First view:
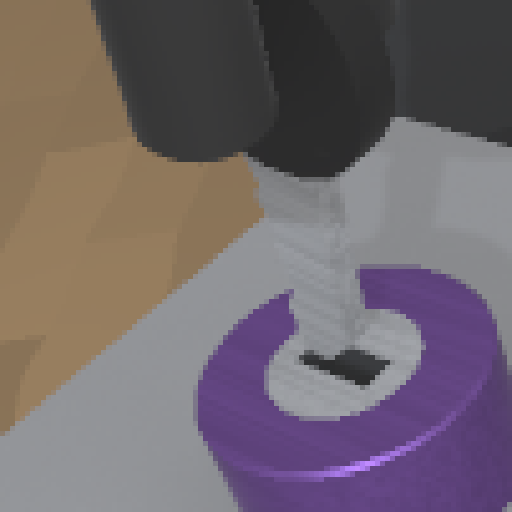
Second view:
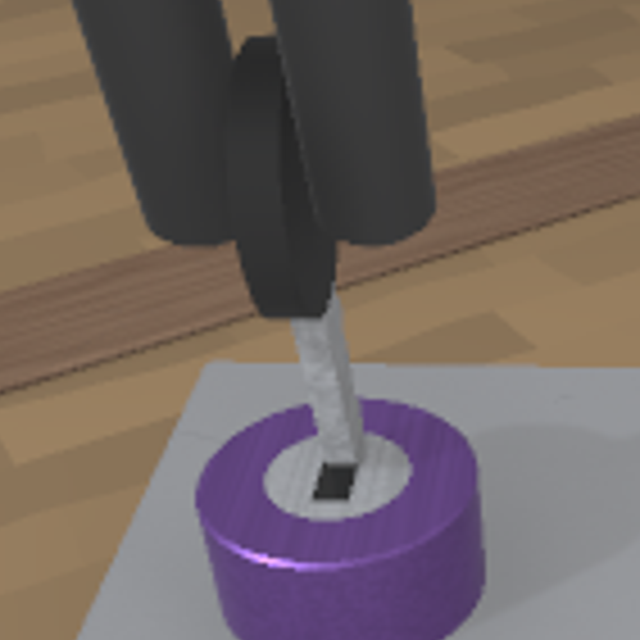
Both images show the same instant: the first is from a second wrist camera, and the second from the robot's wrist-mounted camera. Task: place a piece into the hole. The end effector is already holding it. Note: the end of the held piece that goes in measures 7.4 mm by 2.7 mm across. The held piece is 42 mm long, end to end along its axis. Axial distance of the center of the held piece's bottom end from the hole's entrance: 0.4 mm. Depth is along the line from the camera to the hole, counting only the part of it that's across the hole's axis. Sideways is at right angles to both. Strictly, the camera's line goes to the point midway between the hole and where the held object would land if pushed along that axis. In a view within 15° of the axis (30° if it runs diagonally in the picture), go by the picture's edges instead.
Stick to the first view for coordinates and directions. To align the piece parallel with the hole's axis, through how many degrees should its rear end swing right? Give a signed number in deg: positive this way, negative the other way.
-6
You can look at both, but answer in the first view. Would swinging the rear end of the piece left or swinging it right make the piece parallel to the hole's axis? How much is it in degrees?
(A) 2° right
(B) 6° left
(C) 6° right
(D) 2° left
B
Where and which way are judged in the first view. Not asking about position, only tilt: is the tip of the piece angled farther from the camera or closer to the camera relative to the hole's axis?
Farther
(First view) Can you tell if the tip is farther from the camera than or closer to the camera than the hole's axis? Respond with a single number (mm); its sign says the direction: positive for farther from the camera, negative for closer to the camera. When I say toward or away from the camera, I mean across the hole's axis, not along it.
2
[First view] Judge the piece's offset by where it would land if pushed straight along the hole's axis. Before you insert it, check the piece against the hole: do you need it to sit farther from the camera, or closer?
Closer
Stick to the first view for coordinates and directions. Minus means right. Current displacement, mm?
1 mm
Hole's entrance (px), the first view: (344, 361)
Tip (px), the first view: (328, 344)
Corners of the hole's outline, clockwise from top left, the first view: (295, 360), (323, 335), (393, 362), (365, 389)
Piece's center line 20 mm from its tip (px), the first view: (286, 163)
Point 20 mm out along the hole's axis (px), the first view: (263, 164)
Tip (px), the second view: (350, 455)
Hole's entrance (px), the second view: (337, 474)
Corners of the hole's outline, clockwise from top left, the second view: (327, 448), (363, 448), (348, 501), (310, 501)
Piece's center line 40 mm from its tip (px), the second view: (265, 81)
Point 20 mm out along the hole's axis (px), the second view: (307, 283)
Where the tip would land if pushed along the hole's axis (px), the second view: (351, 459)
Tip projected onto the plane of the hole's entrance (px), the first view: (330, 347)
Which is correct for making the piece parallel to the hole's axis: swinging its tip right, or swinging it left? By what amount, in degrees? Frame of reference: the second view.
Left, 3°
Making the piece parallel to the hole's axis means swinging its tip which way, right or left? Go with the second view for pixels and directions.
Left
